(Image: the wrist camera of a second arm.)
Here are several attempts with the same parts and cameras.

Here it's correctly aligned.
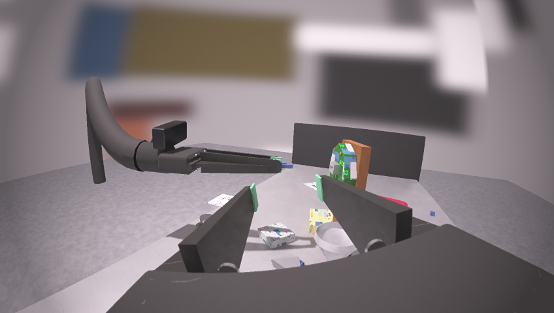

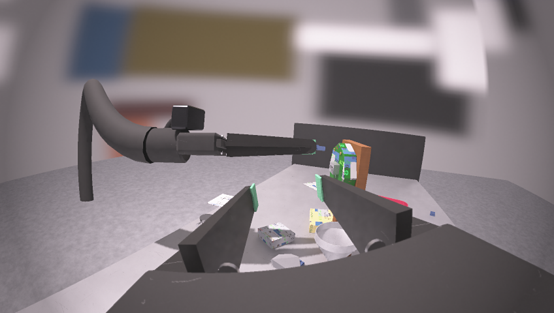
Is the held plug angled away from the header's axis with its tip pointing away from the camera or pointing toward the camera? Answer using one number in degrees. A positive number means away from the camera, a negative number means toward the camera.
-9

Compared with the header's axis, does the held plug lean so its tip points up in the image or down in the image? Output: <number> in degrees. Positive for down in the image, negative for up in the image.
4
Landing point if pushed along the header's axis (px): [335, 149]

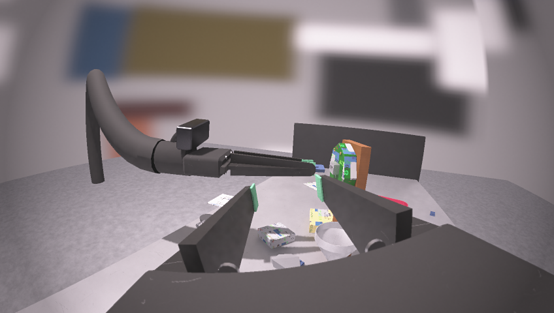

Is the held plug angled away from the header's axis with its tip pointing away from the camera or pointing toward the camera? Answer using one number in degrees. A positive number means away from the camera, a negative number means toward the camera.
3

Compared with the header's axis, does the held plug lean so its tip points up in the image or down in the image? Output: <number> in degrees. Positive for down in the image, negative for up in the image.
1
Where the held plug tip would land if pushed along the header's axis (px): [331, 169]
